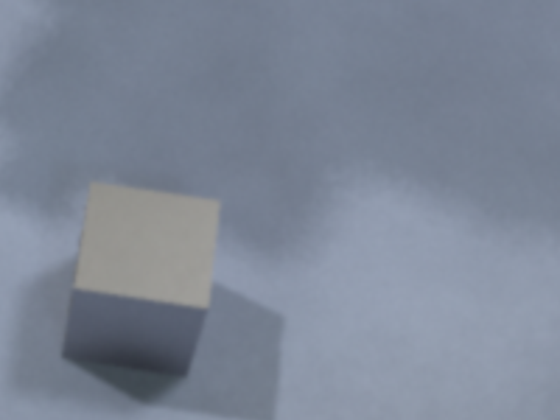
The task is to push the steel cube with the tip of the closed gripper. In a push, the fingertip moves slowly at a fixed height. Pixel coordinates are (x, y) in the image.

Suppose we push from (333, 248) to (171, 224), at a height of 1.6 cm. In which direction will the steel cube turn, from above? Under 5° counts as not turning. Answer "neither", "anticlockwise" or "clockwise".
anticlockwise
